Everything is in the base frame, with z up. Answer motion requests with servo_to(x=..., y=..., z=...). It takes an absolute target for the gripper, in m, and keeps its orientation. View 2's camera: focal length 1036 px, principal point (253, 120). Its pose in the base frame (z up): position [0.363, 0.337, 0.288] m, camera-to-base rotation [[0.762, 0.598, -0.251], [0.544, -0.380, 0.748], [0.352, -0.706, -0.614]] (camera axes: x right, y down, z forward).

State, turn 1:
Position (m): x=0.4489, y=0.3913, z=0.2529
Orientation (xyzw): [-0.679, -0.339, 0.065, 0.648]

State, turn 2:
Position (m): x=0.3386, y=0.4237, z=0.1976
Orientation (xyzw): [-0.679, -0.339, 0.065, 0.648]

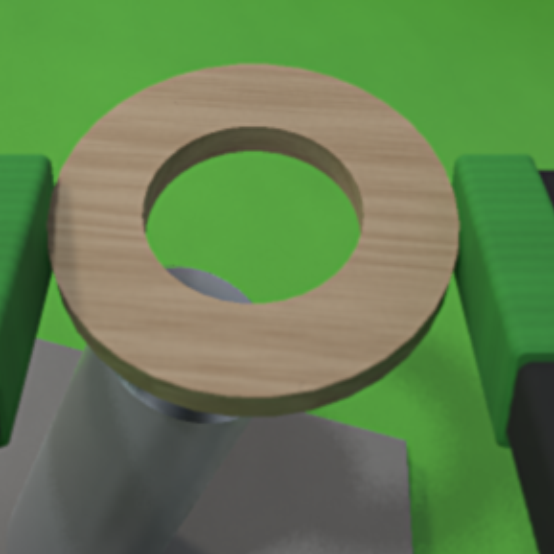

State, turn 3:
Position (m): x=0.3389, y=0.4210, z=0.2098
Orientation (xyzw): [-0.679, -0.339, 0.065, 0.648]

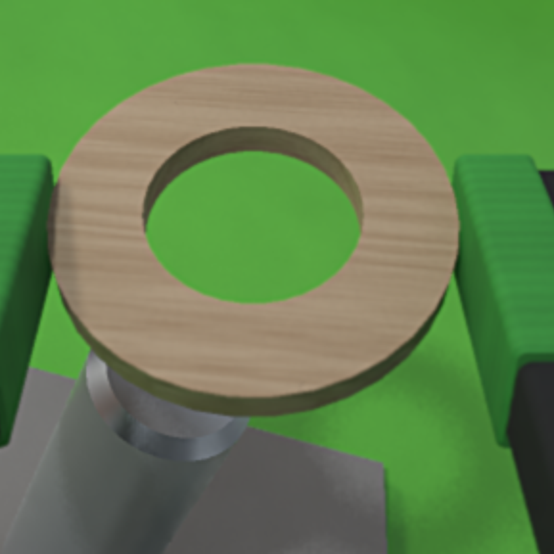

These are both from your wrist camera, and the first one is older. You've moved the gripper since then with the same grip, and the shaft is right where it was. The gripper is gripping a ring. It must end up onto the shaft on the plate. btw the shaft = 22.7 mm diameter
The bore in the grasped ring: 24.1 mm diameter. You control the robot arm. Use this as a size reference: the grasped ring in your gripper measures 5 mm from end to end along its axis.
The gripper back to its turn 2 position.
servo_to(x=0.3386, y=0.4237, z=0.1976)
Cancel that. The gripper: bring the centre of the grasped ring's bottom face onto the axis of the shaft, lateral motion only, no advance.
servo_to(x=0.3389, y=0.4210, z=0.2098)
